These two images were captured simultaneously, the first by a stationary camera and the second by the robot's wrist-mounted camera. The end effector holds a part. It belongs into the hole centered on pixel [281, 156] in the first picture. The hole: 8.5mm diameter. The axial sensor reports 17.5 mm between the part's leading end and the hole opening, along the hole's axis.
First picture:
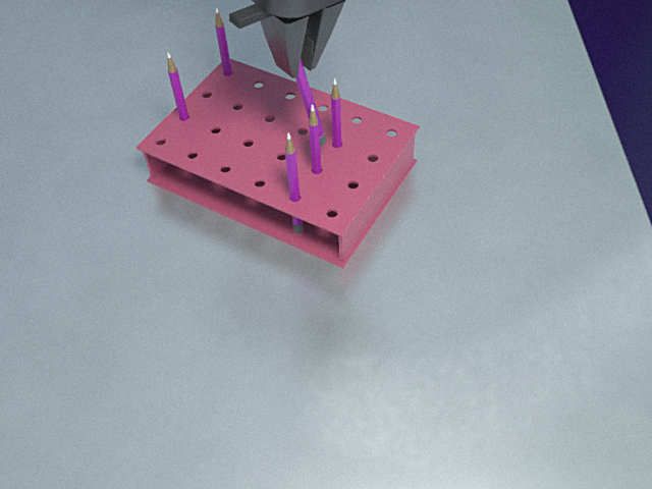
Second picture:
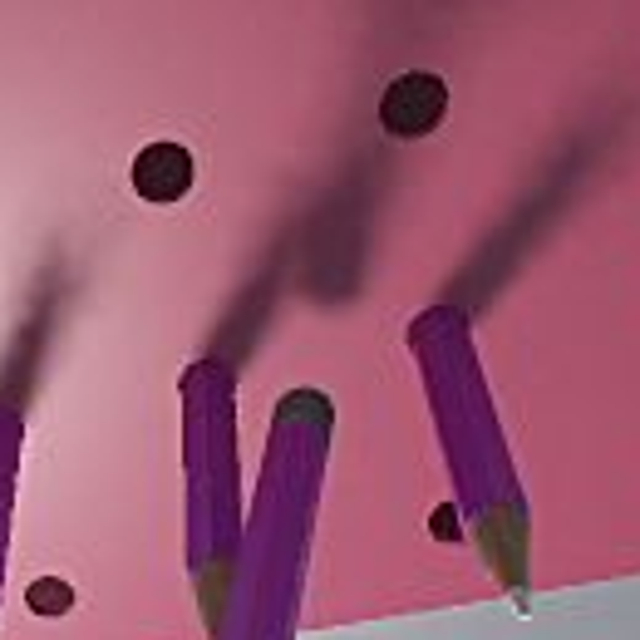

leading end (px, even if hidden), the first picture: (321, 142)
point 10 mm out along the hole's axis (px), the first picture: (280, 147)
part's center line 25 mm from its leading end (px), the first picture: (314, 120)
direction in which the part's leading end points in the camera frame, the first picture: [0.21, 0.55, 0.81]
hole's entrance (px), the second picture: (163, 173)
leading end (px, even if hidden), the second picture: (304, 412)
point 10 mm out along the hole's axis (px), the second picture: (163, 202)
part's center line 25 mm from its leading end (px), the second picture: (286, 499)
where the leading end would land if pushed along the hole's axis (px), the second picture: (295, 351)
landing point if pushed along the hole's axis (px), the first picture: (322, 158)
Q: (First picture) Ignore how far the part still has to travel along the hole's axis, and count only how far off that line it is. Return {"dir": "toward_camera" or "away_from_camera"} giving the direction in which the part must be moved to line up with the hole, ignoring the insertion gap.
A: {"dir": "away_from_camera"}
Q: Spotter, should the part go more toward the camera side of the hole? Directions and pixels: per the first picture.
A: No
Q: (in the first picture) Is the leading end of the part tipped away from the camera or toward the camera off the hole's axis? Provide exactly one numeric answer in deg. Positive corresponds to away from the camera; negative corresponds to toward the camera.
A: 3
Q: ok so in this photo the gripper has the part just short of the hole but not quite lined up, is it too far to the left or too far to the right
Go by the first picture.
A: too far to the right
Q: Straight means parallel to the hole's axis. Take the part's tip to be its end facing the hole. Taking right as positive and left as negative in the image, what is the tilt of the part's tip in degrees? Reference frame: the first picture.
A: 10°
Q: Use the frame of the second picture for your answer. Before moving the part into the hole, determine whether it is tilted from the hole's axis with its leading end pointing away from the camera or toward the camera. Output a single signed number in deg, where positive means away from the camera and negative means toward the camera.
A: 6
